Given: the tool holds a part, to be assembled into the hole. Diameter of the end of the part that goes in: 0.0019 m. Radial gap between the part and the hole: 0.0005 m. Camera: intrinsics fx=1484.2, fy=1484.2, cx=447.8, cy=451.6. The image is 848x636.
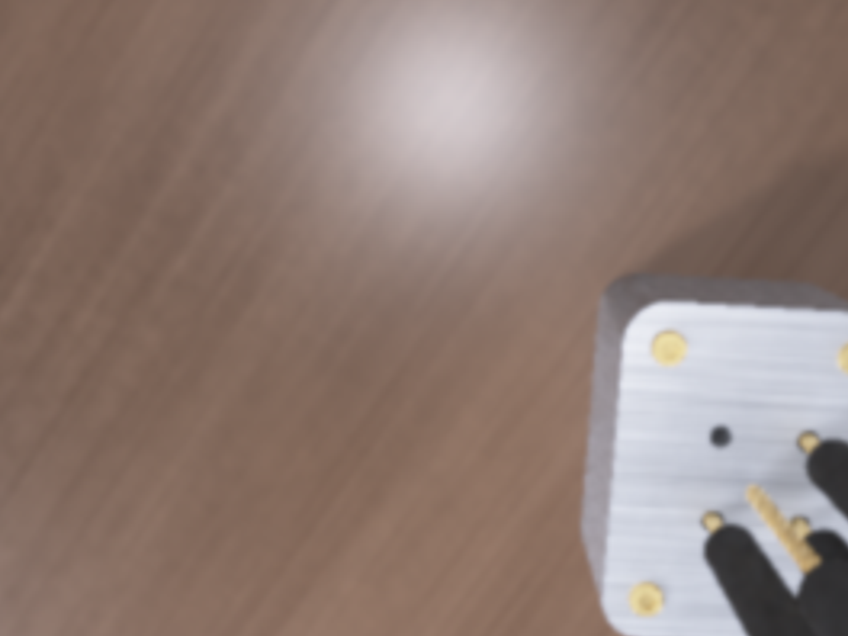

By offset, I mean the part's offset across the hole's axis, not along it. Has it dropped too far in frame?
Yes
